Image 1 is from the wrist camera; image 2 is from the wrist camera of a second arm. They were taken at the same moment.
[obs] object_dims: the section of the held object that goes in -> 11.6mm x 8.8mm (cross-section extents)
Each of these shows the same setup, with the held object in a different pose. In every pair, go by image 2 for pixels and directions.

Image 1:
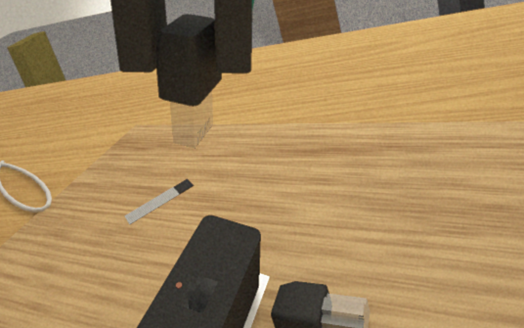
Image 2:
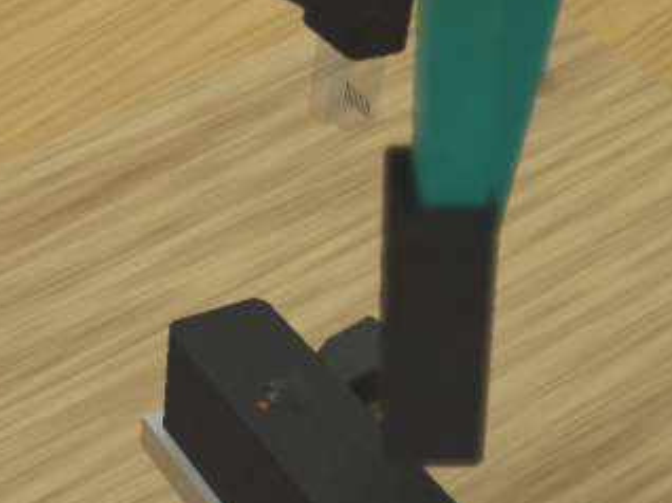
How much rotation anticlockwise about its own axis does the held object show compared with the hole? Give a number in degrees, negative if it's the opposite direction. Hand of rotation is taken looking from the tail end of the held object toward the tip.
0
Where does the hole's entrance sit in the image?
(297, 394)
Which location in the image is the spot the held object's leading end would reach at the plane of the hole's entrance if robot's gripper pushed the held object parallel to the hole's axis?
(297, 394)
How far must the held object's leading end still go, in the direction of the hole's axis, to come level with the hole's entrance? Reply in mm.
66.9 mm

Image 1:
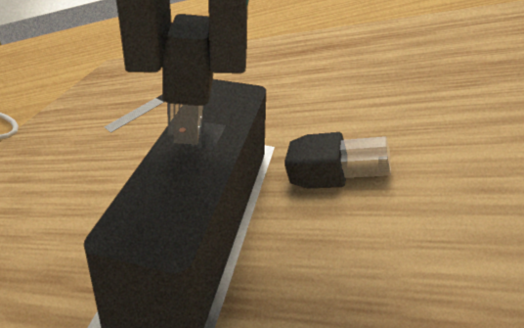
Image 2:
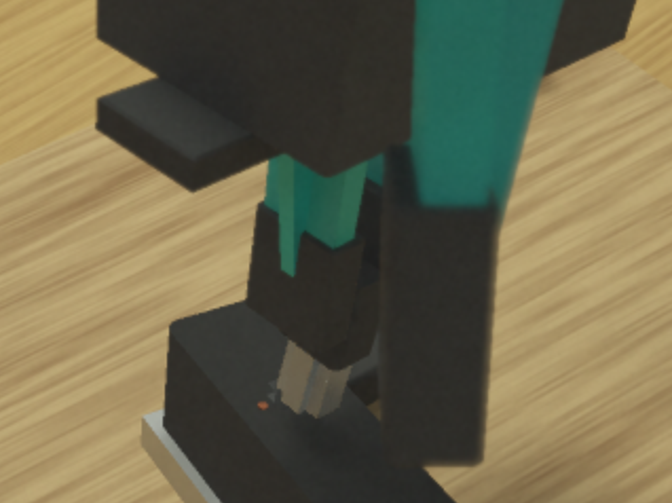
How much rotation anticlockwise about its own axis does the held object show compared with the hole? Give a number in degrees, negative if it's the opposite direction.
14
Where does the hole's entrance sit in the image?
(297, 394)
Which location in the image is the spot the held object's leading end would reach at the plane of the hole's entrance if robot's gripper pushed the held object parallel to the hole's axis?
(303, 421)
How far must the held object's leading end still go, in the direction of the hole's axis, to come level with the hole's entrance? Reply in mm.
6.5 mm

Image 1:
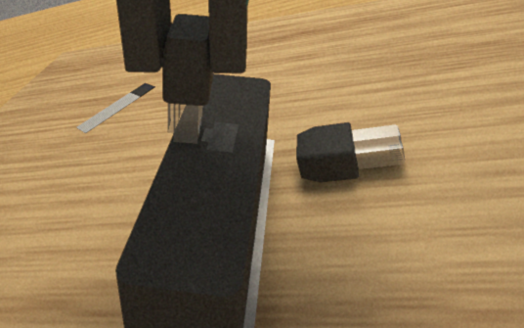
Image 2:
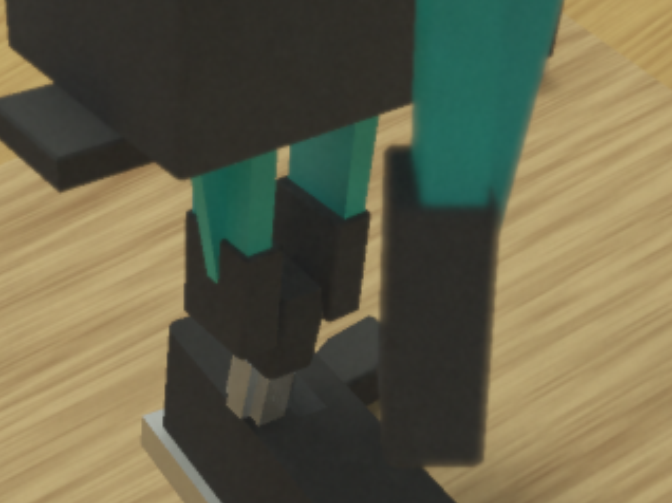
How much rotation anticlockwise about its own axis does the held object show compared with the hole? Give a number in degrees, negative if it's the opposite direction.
6
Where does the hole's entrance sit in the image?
(297, 394)
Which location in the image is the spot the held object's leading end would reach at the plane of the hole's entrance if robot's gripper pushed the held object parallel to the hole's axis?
(254, 407)
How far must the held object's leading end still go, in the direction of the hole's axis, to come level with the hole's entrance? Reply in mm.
0.8 mm
